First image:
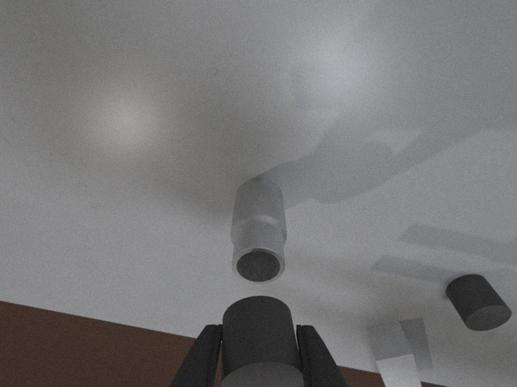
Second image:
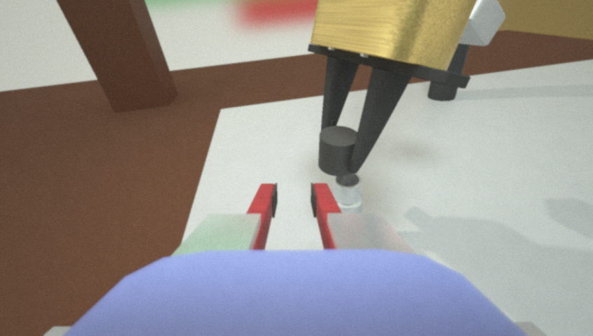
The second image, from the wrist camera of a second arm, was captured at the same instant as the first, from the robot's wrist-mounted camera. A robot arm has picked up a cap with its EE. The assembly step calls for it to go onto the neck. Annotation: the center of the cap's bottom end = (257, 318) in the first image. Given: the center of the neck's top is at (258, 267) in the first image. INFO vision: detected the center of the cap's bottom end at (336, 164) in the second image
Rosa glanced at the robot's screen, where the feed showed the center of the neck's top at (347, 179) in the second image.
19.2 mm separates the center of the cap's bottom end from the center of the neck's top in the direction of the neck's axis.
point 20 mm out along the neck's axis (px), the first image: (257, 303)
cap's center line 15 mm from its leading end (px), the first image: (259, 351)
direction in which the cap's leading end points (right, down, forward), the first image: [-0.08, -0.53, 0.84]
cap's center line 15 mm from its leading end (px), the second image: (337, 149)
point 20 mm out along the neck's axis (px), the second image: (348, 159)
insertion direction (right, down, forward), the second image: [0.09, 0.82, 0.56]
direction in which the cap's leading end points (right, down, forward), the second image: [0.02, 0.79, 0.62]
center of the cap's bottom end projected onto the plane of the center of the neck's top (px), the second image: (336, 183)
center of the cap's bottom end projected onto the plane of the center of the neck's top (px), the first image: (257, 283)
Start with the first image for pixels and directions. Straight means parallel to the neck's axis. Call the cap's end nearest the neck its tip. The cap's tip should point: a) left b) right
b
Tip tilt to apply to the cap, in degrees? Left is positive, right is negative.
-5°
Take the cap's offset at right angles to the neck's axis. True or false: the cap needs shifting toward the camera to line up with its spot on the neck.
True
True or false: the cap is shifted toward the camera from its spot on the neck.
False
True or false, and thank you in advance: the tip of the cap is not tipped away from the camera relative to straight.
False
